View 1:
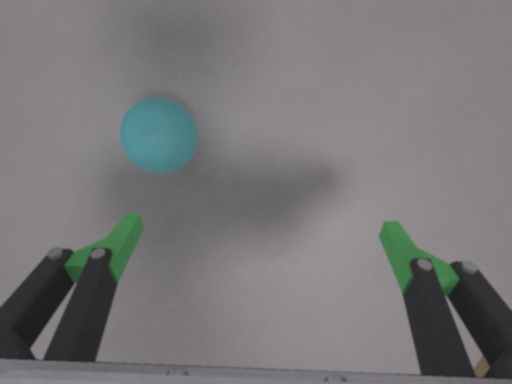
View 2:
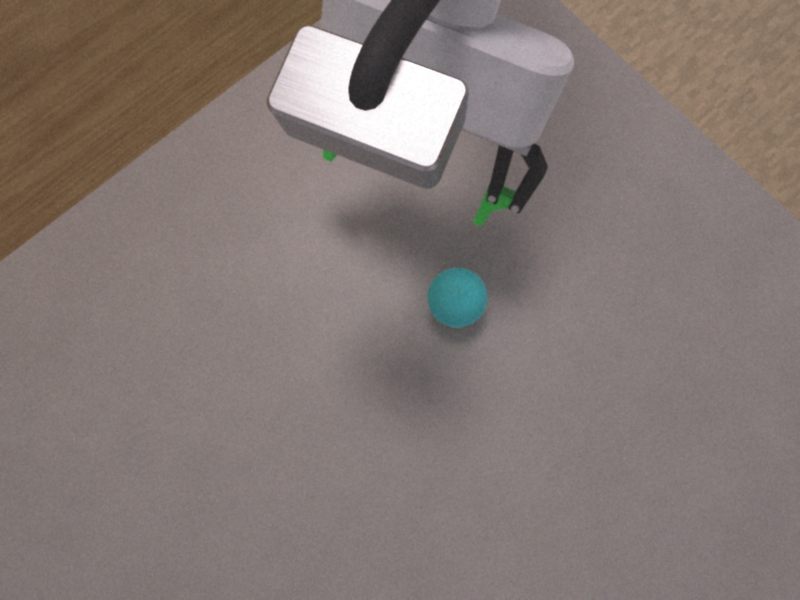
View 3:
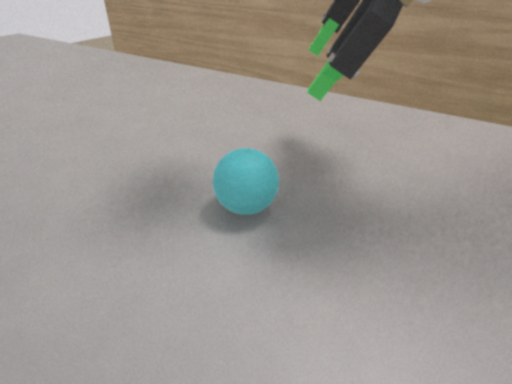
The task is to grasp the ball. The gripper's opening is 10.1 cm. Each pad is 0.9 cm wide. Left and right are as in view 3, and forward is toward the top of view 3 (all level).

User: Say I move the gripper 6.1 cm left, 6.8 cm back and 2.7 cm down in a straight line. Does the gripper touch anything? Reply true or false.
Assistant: false
